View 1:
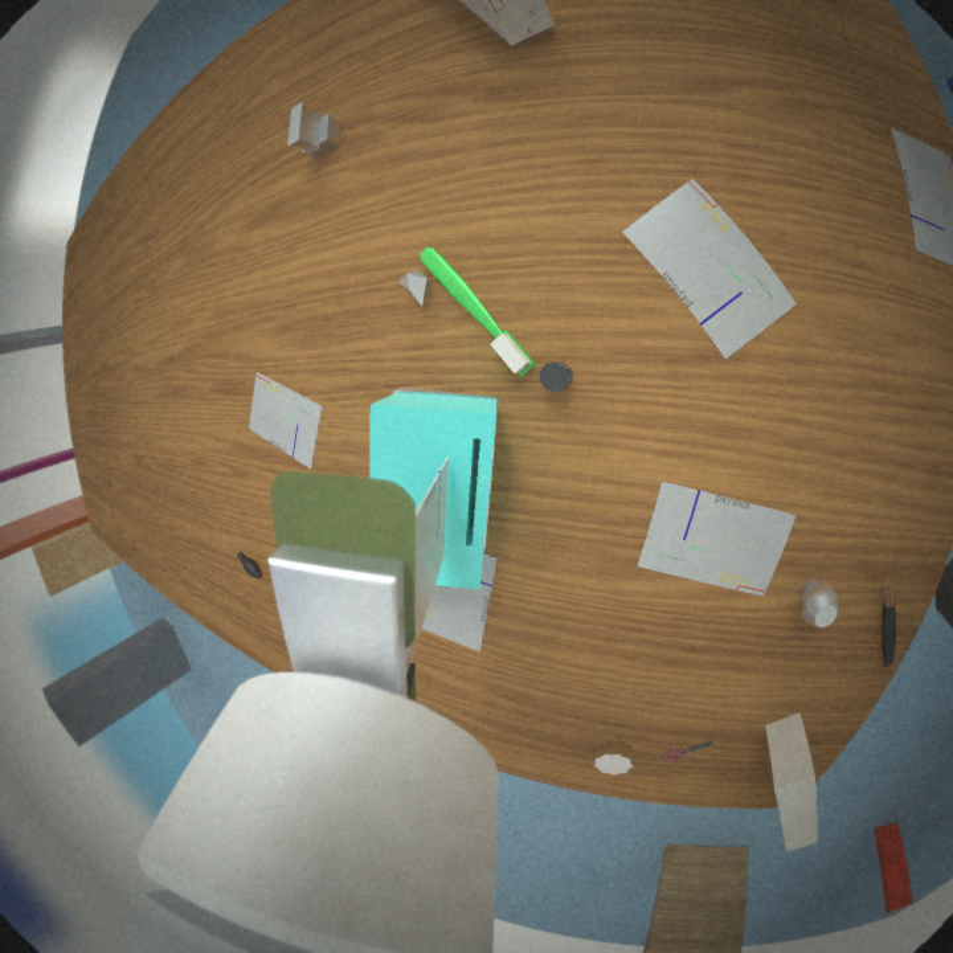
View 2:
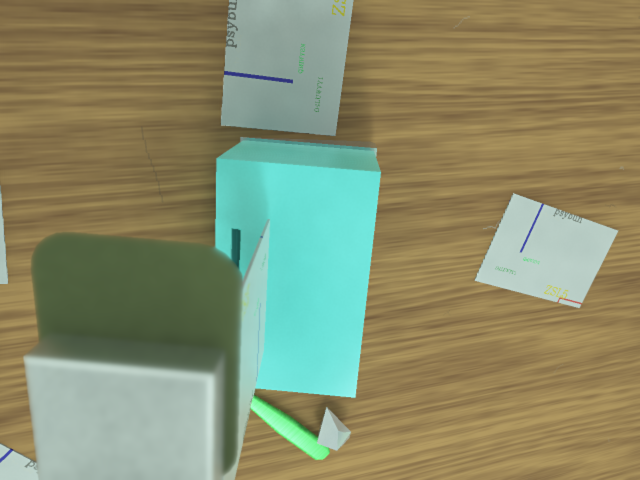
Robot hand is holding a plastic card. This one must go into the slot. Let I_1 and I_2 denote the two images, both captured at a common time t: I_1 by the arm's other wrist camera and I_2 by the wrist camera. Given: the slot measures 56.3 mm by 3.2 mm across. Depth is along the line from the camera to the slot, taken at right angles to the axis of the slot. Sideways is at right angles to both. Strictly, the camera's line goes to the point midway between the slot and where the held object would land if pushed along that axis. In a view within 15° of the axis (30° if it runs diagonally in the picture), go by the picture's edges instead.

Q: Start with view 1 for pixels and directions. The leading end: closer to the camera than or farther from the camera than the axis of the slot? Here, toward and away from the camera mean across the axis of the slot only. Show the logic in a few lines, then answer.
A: View 1: leading end at (445, 510), slot at (472, 495)
View 2: leading end at (265, 286), slot at (234, 297)
Let g be the gap along the axis, d the offset away from view 1's camera, and s the offset to the right in view 1
s ≈ -11.3 mm
In view 1 it looks 9.2 mm out along the axis: 0.36 g + 0.93 d + 0.07 s = 9.2
In view 2 it looks -8.6 mm out along the axis: 0.46 g - 0.86 d + 0.2 s = -8.6
Solving: g = 3.7 mm, d = 9.3 mm
=> Farther
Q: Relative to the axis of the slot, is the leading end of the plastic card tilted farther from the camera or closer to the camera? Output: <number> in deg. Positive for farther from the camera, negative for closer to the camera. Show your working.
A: If it were straight, the plastic card would be seen about 24° from end-on
It's seen about 26° from end-on
Its back end leans 26 - 24 = 2° farther from the camera, so its leading end points closer to the camera
=> -2
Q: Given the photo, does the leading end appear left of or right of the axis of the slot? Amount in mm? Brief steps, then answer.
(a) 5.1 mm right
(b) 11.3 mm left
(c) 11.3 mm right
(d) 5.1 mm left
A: Leading end at (445, 510), slot at (472, 495)
Gap along the axis ≈ 3.8 mm
Pushed straight in, it lands at (446, 507)
Its miss has a component of 23.0 px left
Scale that way ≈ 2.04 px/mm
Offset = 23.0 / 2.04 = 11.3 mm
=> b
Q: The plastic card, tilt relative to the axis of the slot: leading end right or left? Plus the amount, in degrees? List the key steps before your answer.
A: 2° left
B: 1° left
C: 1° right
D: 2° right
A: Leading end at (445, 510)
50 mm back along its center line: (424, 563)
If it were straight, that would be at (429, 562)
The difference has a component of 4.8 px left
At about 2.67 px/mm, that's 4.8 / 2.67 = 1.8 mm
Its back end leans asin(1.8 / 50) = 2° that way, so its leading end points right
=> D
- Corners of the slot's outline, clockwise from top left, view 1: (473, 438), (480, 439), (471, 546), (465, 546)
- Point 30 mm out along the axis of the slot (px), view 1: (468, 521)
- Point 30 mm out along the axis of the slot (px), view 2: (216, 334)
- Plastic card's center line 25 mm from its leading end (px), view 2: (257, 316)
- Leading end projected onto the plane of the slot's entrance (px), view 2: (267, 282)
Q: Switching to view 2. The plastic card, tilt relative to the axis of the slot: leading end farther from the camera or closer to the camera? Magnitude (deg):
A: 1° farther
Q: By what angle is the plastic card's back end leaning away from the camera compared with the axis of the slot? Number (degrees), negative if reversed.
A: -1
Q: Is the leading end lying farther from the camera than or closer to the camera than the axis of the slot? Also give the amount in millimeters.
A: 11.2 mm closer
